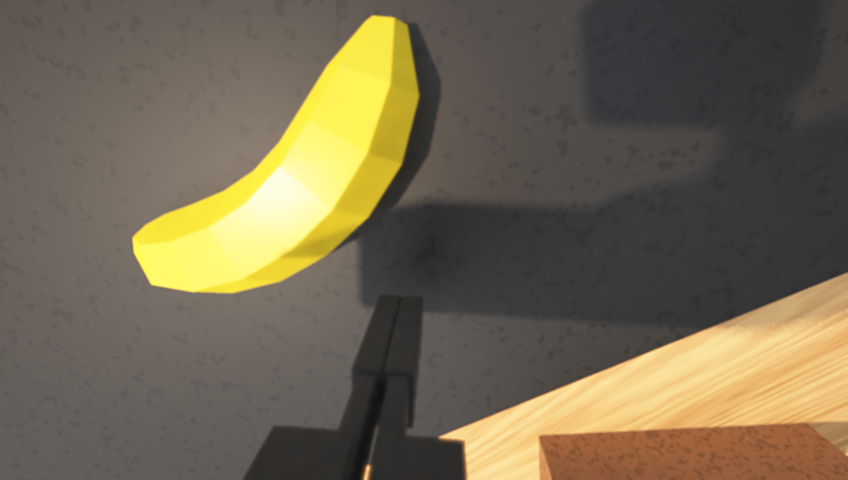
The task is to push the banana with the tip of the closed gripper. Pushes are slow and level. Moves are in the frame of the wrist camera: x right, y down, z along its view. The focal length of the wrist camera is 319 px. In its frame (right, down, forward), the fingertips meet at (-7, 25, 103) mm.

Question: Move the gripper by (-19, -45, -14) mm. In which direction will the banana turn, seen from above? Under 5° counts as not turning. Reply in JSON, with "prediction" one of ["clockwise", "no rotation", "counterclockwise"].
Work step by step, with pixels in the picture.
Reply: The push goes from (401, 318) to (329, 167).
In the picture, it goes mostly up.
The center of mass is at (281, 199). Projected to the push's height, it's at (277, 201).
The push's line passes right of the center of mass.
Pushing up, right of the center of mass, turns it counterclockwise.
Answer: {"prediction": "counterclockwise"}
